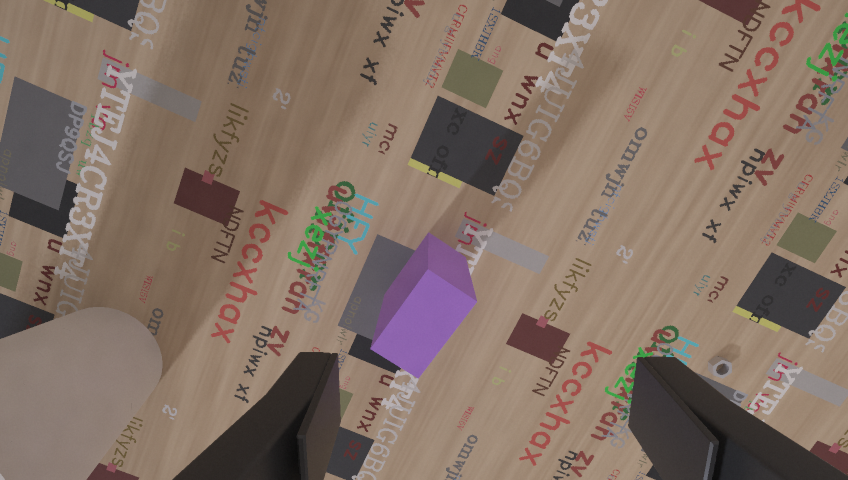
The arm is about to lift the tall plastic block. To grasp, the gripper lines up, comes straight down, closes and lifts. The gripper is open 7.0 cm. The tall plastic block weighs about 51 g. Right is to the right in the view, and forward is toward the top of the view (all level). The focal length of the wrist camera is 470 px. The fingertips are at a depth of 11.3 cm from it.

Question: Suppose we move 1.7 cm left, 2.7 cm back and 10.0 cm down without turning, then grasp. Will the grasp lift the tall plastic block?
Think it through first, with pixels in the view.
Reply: Open fingertips: (345, 321) and (496, 323)
Their height above the table: 3.0 cm
Way in: clear.
The fingers overlap it by 3.1 cm from their tips.
Width at the pads: 3.1 cm
Once gripped, the pads press on it about 10° from head-on.
Weight: about 51 g
Center of mass: (423, 297), 1.3 cm horizontally from the middle of where it's gripped
The pads can hold that.
Answer: Yes.

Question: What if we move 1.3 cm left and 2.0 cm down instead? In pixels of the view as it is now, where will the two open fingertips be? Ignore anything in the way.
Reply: (308, 348) and (557, 352)

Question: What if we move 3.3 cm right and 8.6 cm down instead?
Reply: (457, 274) and (626, 276)
